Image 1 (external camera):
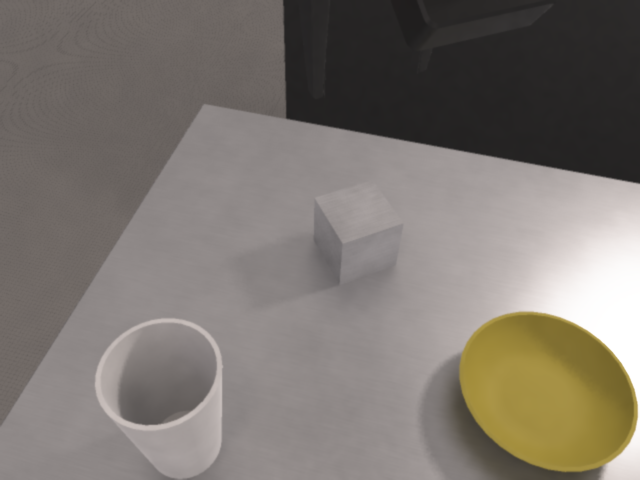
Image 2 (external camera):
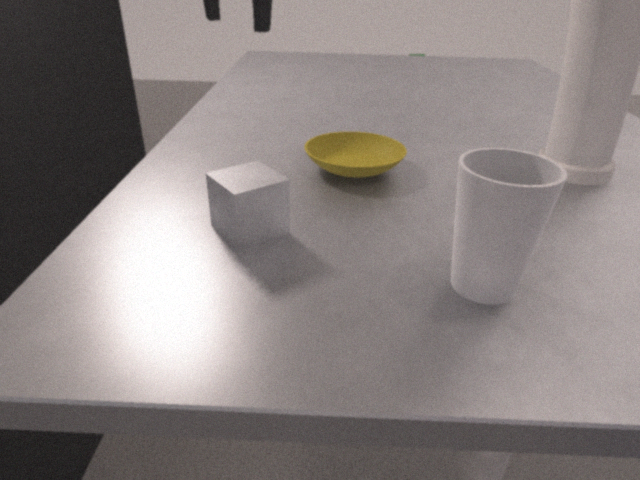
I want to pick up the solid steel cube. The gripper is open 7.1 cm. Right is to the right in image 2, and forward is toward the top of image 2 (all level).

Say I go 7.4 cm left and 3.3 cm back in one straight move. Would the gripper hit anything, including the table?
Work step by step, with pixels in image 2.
Path of the gripper's tip: (236, 25) to (126, 29)
Height above the table: 18.4 cm to 18.4 cm
Nothing is in the way.
Answer: No.
